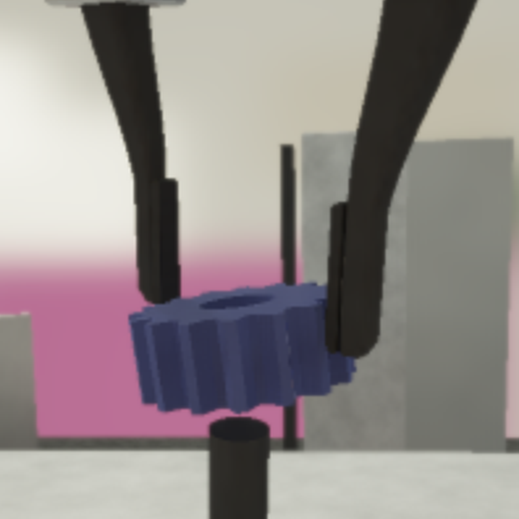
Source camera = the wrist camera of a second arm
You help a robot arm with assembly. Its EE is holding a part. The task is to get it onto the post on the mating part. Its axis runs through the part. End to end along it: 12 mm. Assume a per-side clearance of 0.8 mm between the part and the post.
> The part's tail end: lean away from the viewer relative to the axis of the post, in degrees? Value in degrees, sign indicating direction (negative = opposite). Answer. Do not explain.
6.7
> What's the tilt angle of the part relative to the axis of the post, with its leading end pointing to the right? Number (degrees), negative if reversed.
7.7
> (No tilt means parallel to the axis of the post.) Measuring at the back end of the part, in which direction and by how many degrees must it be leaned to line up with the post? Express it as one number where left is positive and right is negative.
-7.7°
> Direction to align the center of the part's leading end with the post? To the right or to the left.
Left
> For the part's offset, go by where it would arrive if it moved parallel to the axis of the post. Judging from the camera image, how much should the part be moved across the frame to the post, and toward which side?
1 mm toward the left
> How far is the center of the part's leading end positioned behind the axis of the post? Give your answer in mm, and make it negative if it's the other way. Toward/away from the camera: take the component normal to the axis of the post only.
-3
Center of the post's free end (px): [238, 428]
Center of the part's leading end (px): [247, 382]
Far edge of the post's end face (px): [239, 416]
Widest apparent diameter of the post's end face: 62 px
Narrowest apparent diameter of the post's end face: 25 px
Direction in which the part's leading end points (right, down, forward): [0.12, 0.96, 0.26]
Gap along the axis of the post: 9 mm
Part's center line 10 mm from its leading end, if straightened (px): [248, 313]
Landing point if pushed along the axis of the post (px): [247, 437]
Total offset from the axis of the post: 3 mm
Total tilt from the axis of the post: 10.2°
